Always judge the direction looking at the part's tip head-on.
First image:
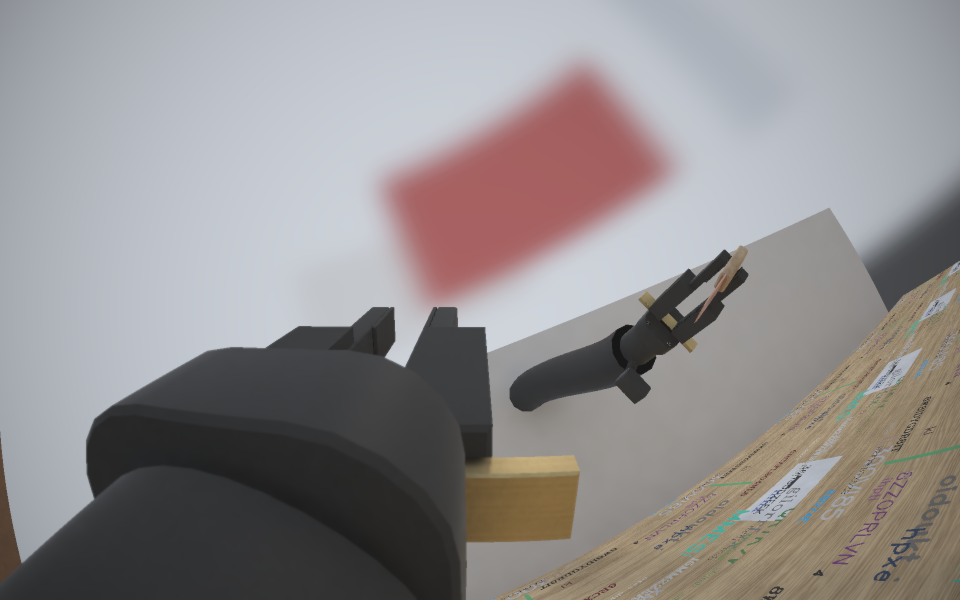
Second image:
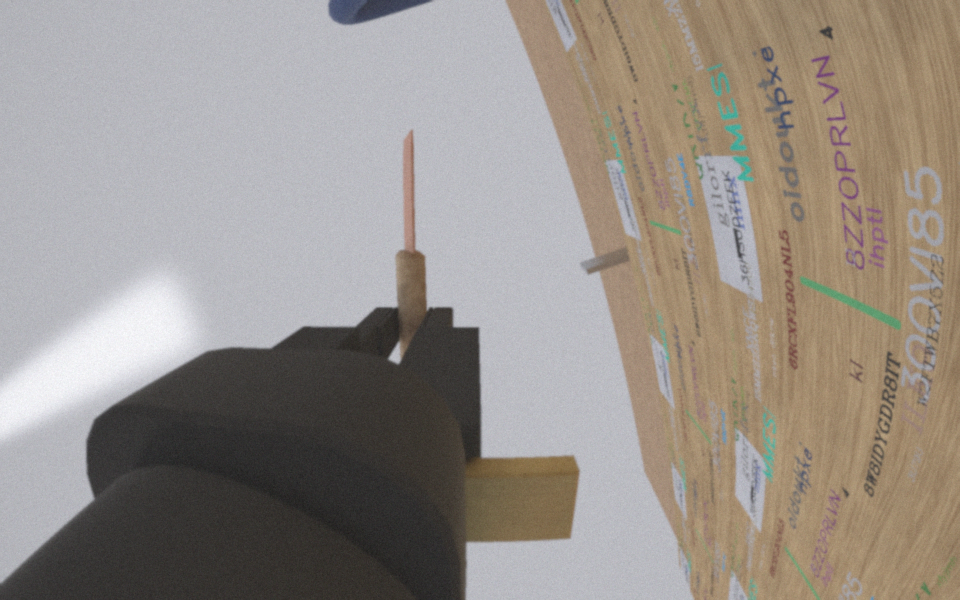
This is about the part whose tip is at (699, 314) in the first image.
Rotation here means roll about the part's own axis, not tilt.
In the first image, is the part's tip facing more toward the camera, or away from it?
toward
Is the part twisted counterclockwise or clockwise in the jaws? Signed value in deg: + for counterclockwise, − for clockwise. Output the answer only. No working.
17
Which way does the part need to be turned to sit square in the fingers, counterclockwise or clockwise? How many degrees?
17° clockwise
